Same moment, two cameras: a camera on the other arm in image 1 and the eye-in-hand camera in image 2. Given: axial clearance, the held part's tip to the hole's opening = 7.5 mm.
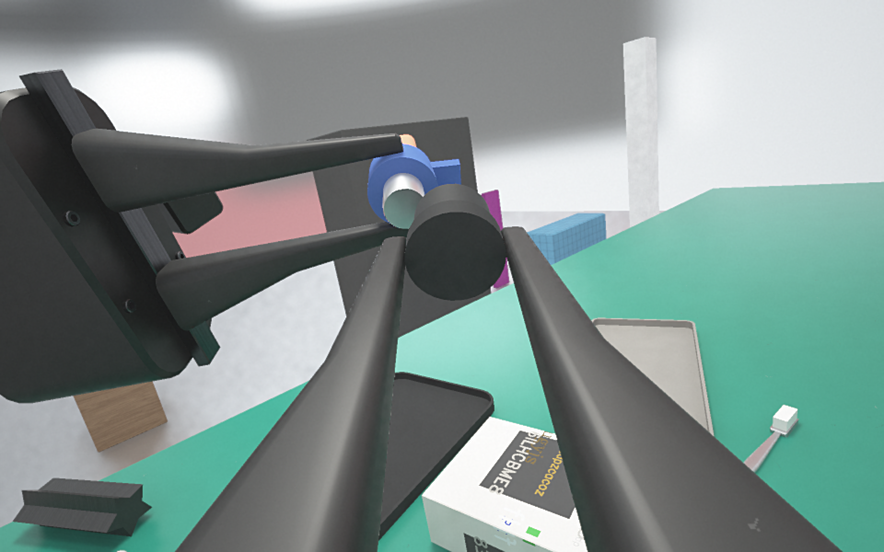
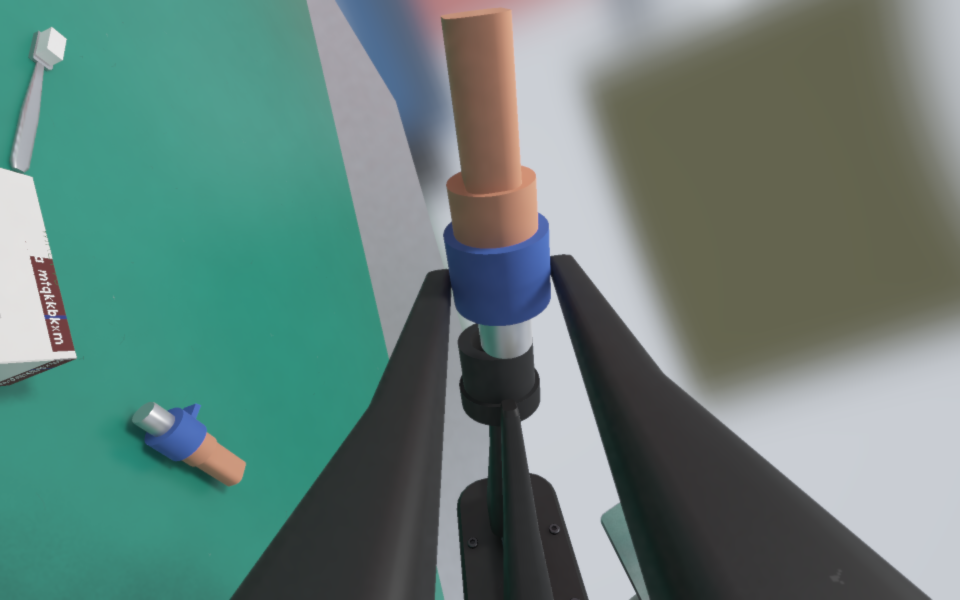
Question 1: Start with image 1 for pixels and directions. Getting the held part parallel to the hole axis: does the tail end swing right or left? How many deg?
5.7 deg right
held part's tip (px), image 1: (405, 209)
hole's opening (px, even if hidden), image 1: (452, 220)
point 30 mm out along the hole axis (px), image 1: (449, 186)
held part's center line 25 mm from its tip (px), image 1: (402, 184)
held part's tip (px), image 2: (506, 342)
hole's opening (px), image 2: (494, 338)
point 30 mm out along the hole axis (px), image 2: (485, 248)
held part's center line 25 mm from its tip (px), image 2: (499, 264)
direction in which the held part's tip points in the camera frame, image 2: [0.11, 0.82, 0.56]
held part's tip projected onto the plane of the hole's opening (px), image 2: (508, 364)
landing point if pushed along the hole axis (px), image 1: (404, 218)

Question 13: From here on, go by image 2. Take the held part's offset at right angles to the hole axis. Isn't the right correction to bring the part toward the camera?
No

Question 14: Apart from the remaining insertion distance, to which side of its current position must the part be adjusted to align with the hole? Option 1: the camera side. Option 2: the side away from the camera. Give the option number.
2
